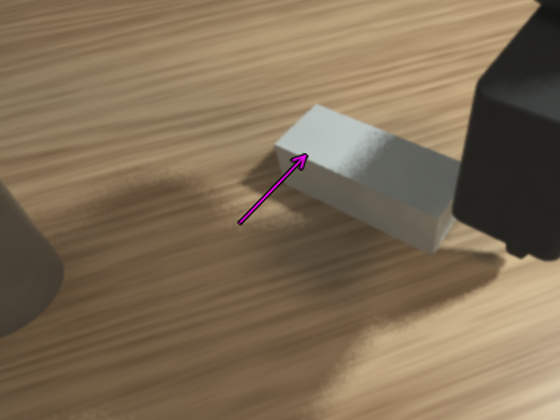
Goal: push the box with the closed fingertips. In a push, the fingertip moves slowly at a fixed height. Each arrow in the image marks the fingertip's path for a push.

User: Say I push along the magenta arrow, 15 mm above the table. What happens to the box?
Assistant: It slides, and turns clockwise by about 15° (seen from above).
